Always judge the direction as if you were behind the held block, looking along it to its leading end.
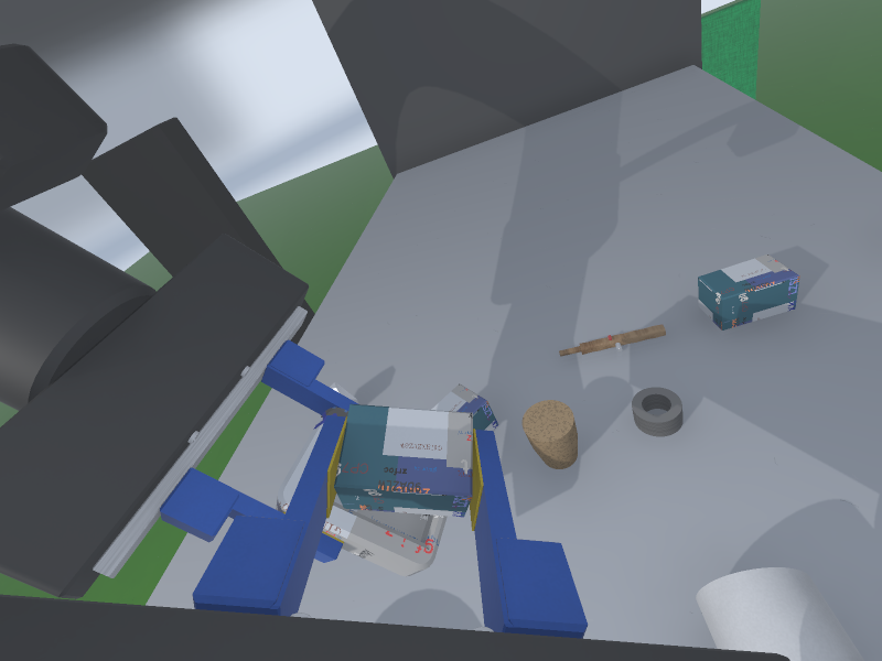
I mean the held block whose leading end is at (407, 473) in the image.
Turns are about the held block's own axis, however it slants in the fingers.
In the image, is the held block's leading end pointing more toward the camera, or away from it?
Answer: away
